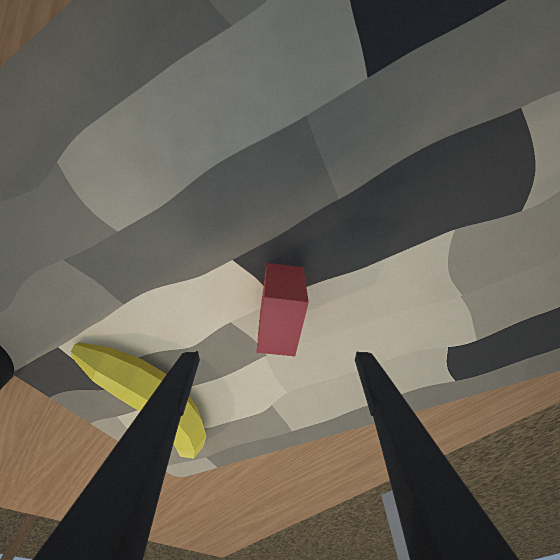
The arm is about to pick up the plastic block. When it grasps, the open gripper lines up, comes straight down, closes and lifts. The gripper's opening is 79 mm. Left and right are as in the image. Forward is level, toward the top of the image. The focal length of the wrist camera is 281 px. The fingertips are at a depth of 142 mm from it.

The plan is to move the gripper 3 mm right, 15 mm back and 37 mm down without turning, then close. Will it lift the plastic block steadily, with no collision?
Yes
